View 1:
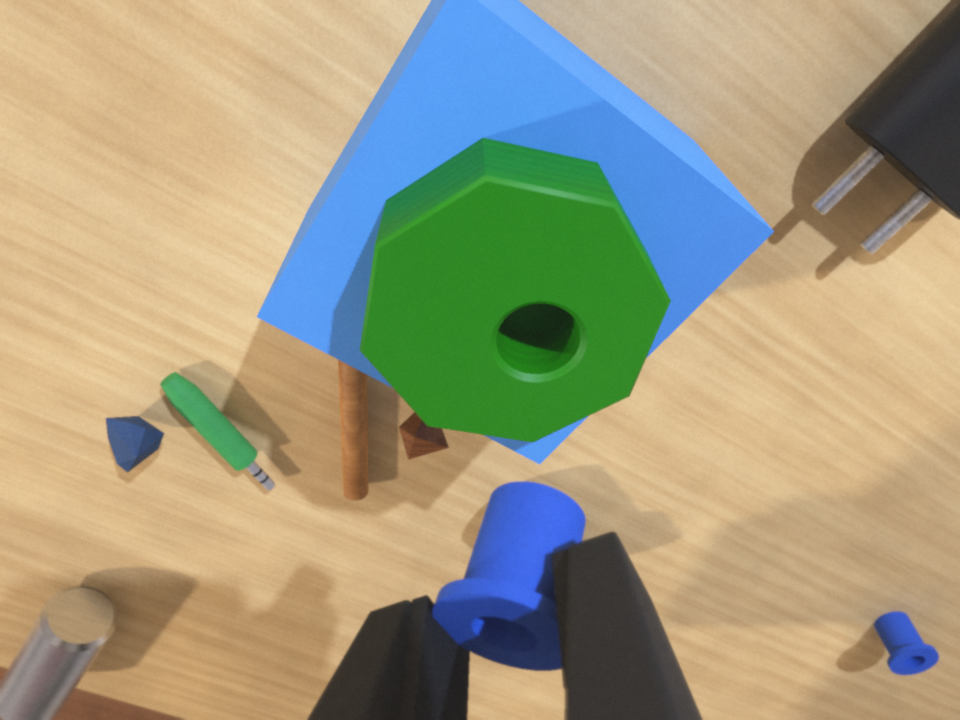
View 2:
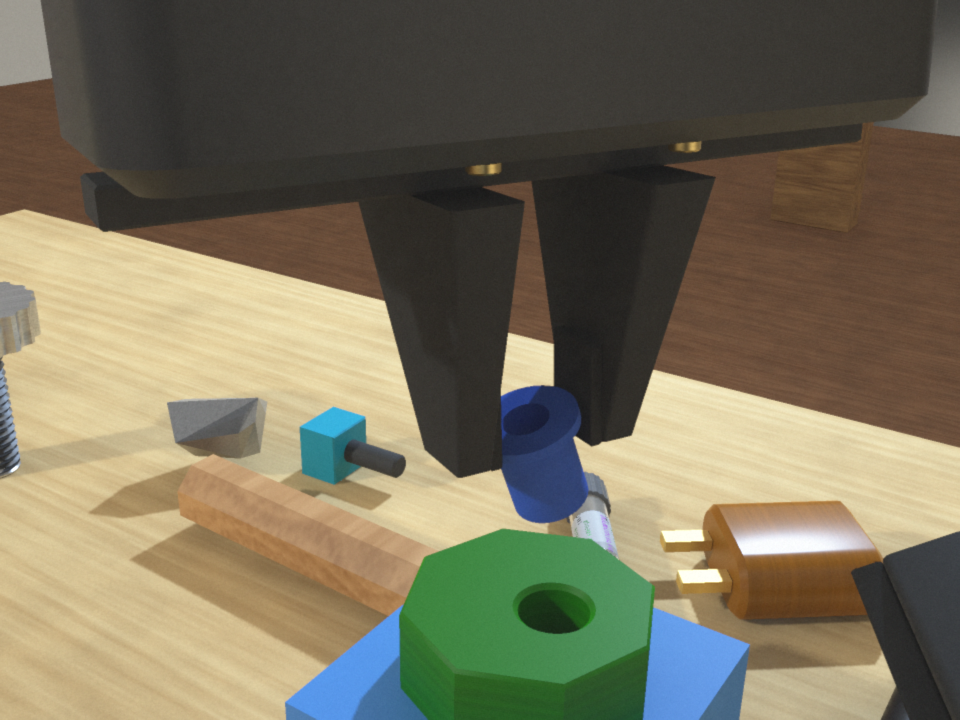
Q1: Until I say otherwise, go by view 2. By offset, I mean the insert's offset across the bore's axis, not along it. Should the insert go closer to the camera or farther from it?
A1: Farther

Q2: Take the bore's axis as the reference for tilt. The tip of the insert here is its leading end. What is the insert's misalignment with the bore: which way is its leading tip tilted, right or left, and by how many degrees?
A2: Right, 15.8 degrees

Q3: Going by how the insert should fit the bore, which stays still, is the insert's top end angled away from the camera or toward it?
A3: The top end is angled 11.9 degrees toward the camera.

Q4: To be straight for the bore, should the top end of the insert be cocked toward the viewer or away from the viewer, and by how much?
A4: Away from the viewer, 11.9°

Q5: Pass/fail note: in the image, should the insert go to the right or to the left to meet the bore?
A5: To the right

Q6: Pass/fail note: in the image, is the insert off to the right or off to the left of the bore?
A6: Off to the left

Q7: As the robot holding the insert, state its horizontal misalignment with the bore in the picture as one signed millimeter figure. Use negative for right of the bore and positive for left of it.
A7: +1.6 mm
